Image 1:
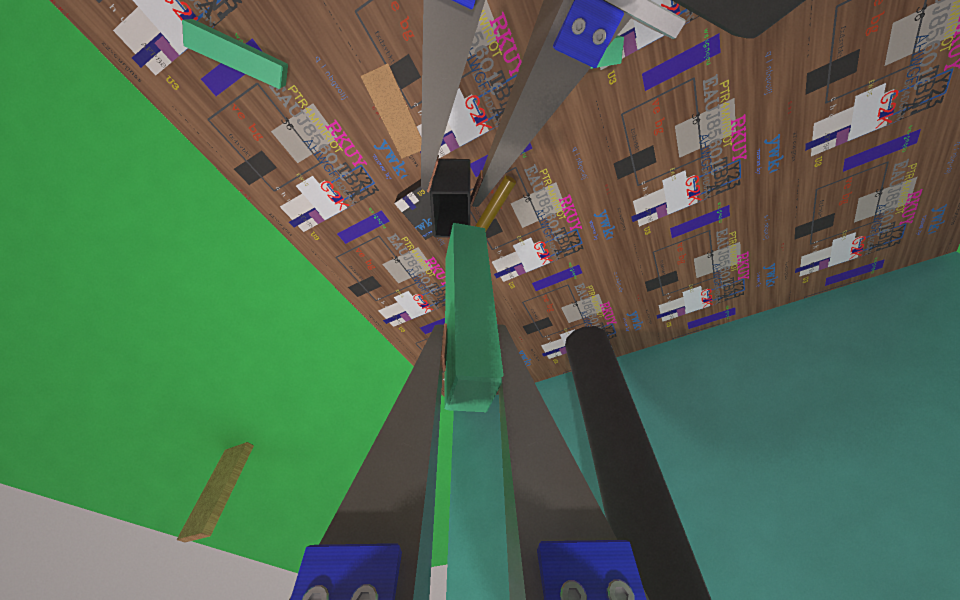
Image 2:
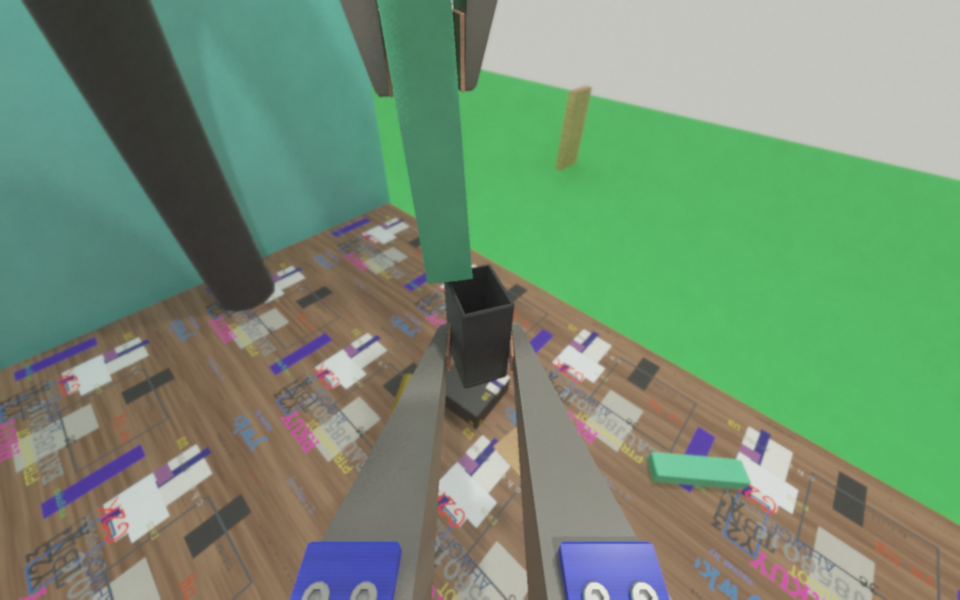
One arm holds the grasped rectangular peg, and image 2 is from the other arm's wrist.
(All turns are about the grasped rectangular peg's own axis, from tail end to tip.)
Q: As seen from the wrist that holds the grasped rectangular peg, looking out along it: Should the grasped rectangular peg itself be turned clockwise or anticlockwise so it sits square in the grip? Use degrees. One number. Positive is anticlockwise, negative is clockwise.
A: 12.2
